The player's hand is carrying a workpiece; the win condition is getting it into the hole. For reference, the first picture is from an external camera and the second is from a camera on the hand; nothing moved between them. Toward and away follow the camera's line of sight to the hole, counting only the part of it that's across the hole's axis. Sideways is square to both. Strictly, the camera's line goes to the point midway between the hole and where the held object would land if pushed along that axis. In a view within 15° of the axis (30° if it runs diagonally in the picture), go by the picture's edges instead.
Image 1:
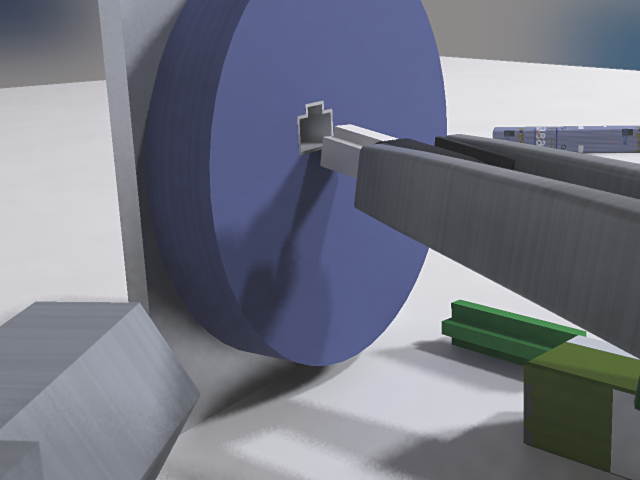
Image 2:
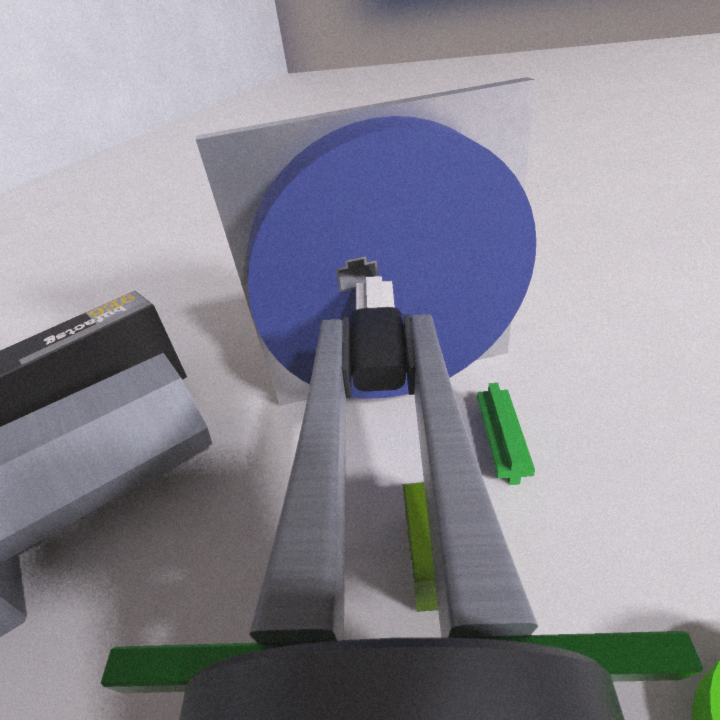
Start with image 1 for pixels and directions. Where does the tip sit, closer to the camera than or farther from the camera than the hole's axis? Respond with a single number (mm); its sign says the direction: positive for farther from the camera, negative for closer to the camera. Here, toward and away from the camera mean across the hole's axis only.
5.2

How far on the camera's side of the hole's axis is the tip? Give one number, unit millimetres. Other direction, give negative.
-5.2

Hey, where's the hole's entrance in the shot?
(315, 131)

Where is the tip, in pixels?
(339, 148)

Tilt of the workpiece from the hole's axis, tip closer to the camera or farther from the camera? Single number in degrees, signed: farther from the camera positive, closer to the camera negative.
10.6

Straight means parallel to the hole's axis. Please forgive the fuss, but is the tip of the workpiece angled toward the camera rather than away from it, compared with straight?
No

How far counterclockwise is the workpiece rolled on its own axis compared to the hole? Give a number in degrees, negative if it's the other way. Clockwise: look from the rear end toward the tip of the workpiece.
-2.2

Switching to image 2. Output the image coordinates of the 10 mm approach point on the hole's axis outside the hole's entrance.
(364, 290)

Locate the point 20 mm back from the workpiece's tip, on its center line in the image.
(376, 331)

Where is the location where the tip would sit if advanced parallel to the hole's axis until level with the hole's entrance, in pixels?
(372, 285)

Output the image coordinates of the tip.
(374, 289)

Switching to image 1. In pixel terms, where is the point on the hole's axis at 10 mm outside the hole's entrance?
(353, 133)

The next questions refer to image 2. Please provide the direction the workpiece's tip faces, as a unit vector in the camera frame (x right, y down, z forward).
[-0.01, -0.73, 0.68]

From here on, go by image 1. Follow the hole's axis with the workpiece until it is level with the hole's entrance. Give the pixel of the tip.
(328, 148)

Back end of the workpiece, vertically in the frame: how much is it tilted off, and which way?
10.5°, down

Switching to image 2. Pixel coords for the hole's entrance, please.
(357, 276)

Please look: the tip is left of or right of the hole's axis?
Right
